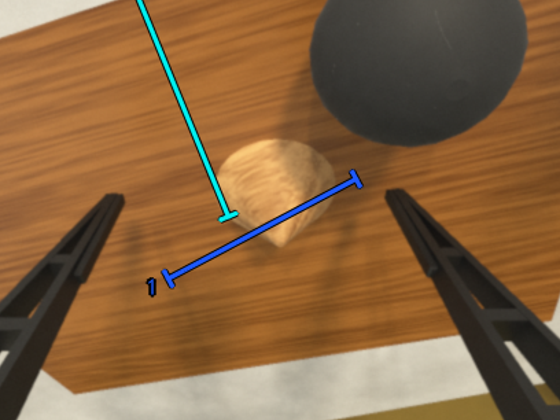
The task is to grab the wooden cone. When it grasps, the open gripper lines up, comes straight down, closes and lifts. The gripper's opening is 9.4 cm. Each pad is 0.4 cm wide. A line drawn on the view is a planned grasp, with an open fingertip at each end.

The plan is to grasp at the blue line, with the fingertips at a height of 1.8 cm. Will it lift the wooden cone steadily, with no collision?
No.
